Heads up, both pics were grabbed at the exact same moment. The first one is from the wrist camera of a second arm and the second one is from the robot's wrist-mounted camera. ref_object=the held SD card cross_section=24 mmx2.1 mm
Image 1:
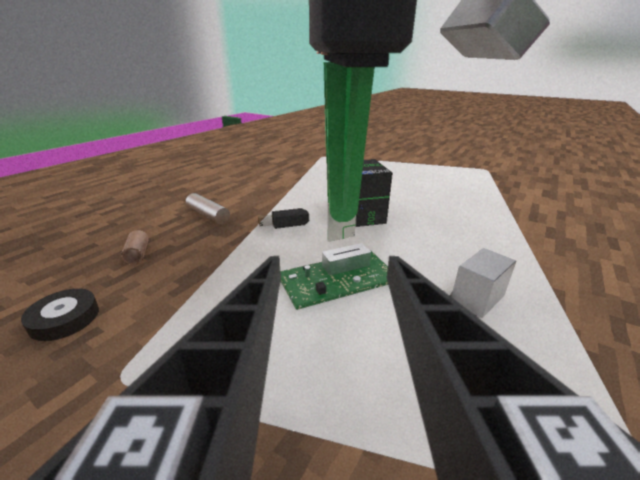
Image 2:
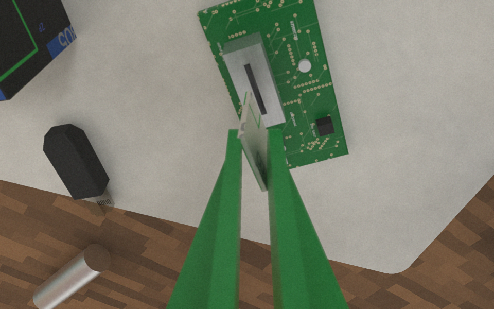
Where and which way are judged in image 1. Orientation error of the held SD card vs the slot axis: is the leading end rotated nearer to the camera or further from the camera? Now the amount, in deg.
nearer, 4°
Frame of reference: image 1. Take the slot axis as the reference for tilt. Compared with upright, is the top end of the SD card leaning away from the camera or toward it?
away
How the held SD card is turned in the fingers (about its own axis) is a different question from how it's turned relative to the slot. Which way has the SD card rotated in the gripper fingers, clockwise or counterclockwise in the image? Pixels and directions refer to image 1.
Counterclockwise
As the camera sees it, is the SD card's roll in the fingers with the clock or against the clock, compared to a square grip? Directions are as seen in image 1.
against the clock
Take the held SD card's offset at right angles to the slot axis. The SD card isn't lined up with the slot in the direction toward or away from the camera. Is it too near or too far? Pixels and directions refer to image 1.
Too near
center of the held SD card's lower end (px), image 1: (341, 238)
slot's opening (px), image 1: (346, 251)
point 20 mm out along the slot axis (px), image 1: (347, 230)
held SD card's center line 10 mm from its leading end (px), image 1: (341, 227)
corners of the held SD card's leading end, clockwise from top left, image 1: (327, 241), (353, 235), (354, 236), (328, 242)
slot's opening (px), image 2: (255, 90)
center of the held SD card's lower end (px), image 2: (258, 116)
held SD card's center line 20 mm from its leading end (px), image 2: (255, 145)
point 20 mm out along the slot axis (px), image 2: (256, 114)
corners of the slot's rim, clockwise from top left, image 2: (243, 65), (249, 63), (267, 113), (261, 115)
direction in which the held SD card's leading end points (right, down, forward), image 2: [0.08, -0.58, 0.81]
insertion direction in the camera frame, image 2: [0.00, -0.58, 0.82]
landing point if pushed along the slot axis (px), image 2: (258, 101)
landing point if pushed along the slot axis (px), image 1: (340, 252)
